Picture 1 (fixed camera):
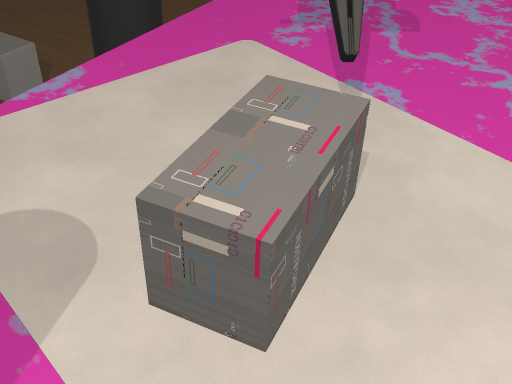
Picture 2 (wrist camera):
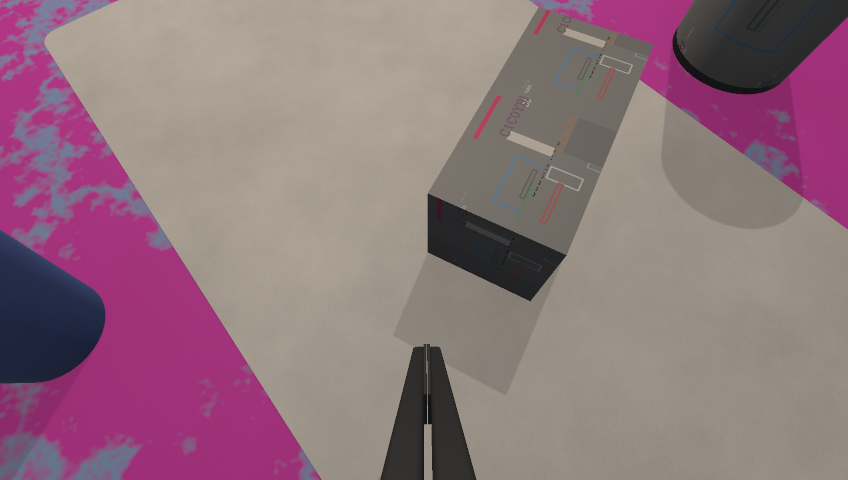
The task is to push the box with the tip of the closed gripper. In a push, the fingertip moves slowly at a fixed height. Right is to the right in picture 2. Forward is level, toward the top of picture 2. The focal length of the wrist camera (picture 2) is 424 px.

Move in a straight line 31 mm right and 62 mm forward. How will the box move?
It slides along with almost no turn.
